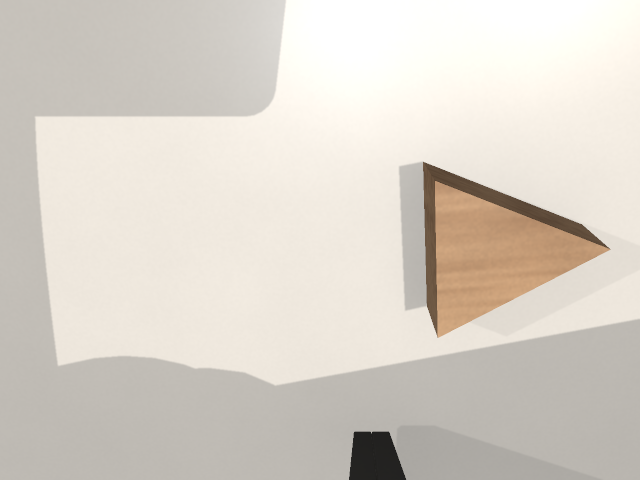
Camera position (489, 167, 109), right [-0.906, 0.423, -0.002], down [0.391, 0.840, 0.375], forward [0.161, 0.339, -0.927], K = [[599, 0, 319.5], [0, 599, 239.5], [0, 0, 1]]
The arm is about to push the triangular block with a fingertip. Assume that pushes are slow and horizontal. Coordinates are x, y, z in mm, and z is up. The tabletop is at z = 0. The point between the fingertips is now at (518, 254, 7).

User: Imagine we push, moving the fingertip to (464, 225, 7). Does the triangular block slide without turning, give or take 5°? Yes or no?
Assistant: No
